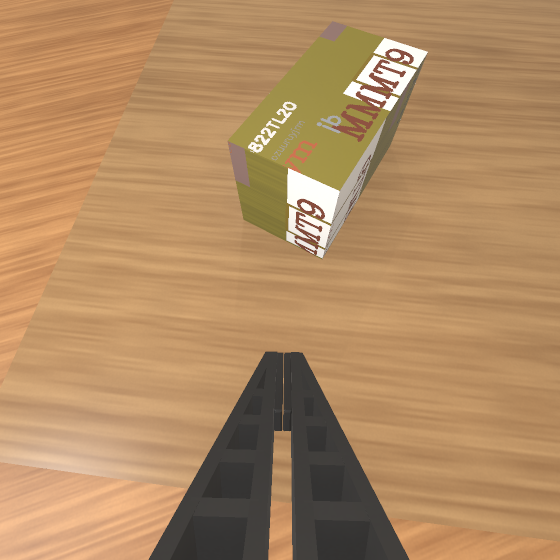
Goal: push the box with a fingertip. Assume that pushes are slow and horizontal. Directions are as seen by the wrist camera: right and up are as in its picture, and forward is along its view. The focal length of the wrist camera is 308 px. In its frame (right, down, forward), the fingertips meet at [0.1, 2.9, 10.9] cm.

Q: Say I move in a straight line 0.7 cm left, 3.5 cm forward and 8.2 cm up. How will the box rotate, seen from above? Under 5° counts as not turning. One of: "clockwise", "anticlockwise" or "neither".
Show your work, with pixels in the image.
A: The push goes from [283, 360] to [268, 165].
In the image, it goes mostly up.
The center of mass is at [327, 143]. Projected to the push's height, it's at [323, 165].
The push's line passes left of the center of mass.
Pushing up, left of the center of mass, turns it clockwise.
Answer: clockwise

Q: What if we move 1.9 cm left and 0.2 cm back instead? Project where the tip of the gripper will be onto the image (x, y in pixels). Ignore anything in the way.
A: [229, 362]
